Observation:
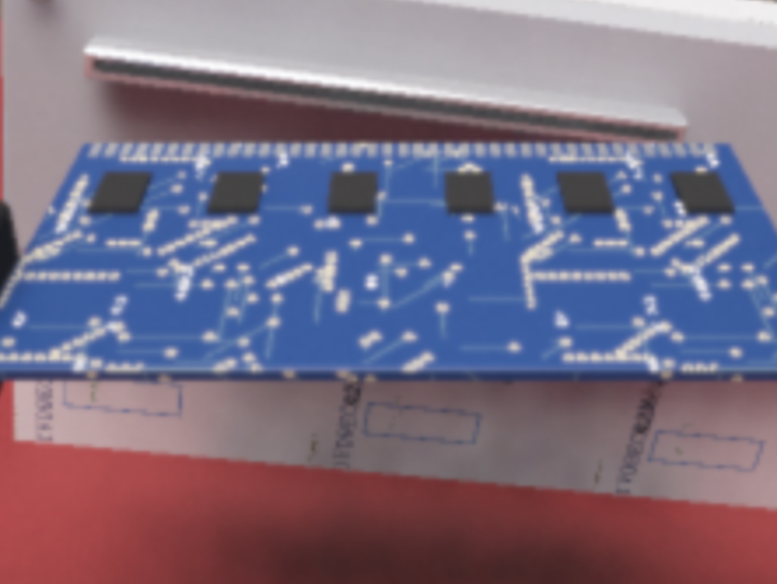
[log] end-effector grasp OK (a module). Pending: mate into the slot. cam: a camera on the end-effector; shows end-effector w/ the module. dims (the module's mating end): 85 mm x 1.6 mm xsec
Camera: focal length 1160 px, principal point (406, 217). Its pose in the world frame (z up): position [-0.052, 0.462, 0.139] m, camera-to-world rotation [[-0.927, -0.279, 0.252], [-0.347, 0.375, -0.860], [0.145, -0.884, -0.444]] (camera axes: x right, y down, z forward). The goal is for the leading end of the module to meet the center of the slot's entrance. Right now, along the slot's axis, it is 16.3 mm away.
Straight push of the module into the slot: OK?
No. Swing the module's tail end 2 deg right and 3 deg towards the camera, pivoting on its leading end. Turn it 8 deg clockwise, as seen from its tail end. Shift the module 1.4 mm left. Then slide it straight in.

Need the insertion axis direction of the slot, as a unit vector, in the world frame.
[0.39, -0.92, 0.00]

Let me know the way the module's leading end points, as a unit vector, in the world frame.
[0.36, -0.93, 0.06]

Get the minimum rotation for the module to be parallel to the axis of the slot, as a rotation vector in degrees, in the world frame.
[3, 1, 2]
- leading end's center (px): (406, 147)
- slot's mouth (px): (392, 102)
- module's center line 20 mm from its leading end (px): (406, 223)
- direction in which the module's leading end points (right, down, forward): [0.00, -0.50, 0.87]
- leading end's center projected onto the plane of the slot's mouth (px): (402, 102)
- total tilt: 4 deg
